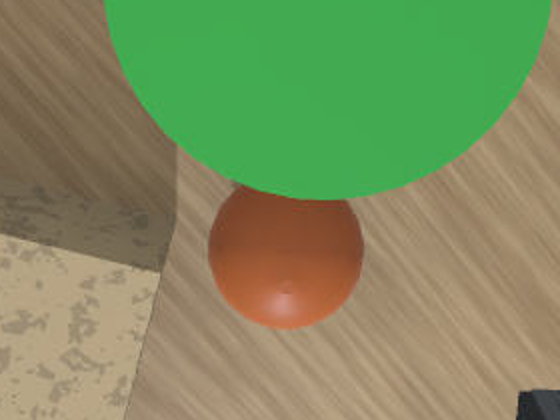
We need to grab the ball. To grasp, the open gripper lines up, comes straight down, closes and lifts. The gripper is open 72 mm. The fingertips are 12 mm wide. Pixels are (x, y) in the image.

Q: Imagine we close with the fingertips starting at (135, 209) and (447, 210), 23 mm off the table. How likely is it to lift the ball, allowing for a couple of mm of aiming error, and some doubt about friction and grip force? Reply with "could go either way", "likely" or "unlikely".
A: could go either way
